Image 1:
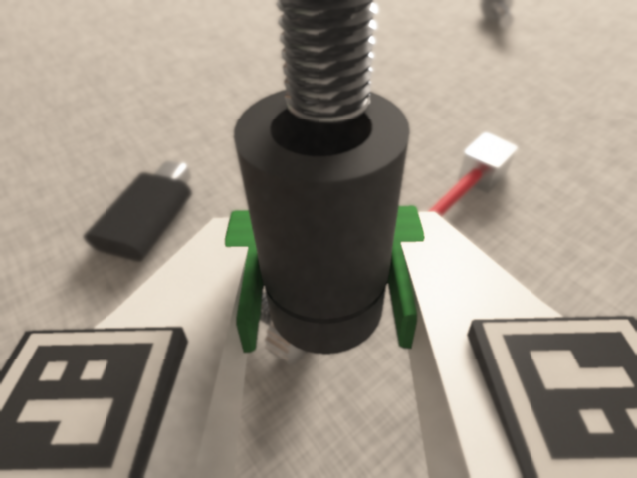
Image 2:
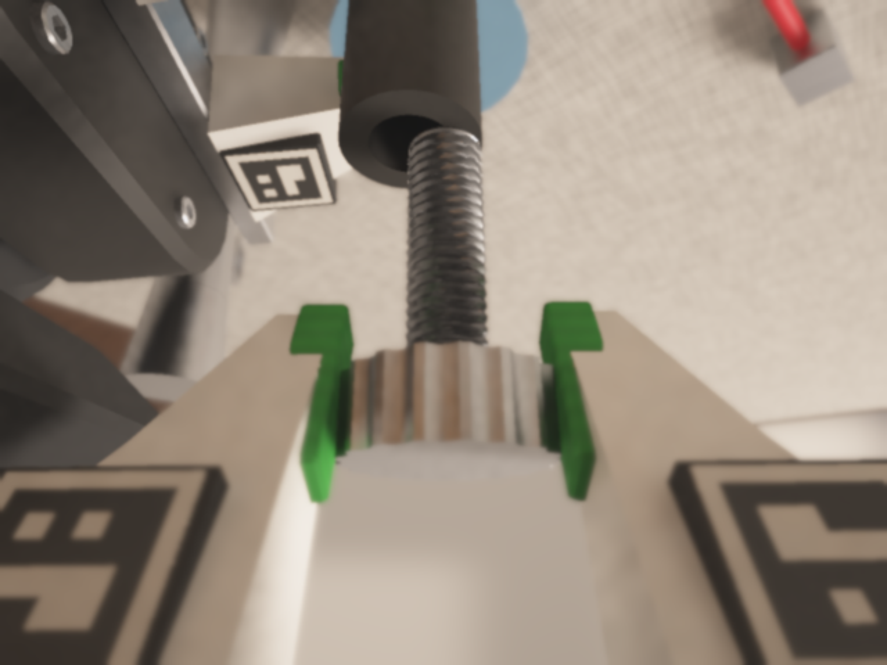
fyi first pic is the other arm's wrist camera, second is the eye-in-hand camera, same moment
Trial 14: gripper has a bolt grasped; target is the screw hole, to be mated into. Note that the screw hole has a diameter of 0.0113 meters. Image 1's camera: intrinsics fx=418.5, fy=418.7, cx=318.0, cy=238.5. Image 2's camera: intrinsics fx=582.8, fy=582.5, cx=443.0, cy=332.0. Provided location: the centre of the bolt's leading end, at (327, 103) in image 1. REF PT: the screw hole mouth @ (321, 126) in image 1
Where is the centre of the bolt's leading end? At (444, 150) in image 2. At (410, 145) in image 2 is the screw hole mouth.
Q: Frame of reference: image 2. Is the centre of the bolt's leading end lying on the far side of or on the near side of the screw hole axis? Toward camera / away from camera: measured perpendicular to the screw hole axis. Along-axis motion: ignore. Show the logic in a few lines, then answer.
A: Image 2: tip at (444, 150), screw hole at (410, 145)
Image 1: tip at (327, 103), screw hole at (321, 126)
Let g be the gap along the axis, d the offset away from image 2's camera, and s the offset to the right in image 2
s ≈ 4.5 mm
In image 2 it looks 0.5 mm out along the axis: 0.76 g + 0.65 d - 0.02 s = 0.5
In image 1 it looks 0.8 mm across the axis (right is positive): 1.0 d + 0.03 s = 0.8
Solving: g = 0.2 mm, d = 0.7 mm
=> far side
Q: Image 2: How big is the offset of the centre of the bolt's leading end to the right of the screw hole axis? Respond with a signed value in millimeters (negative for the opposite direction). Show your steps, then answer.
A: Tip at (444, 150), screw hole at (410, 145)
Gap along the axis ≈ 0.1 mm
Pushed straight in, it lands at (444, 149)
Its miss has a component of 34.2 px right
Scale that way ≈ 7.52 px/mm
Offset = 34.2 / 7.52 = 4.5 mm
=> +4.5
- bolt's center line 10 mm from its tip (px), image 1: (326, 10)
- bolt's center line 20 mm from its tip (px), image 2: (446, 283)
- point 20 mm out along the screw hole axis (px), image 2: (408, 279)
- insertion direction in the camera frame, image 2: [-0.01, -0.92, 0.39]
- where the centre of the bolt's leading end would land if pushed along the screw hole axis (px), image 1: (327, 104)
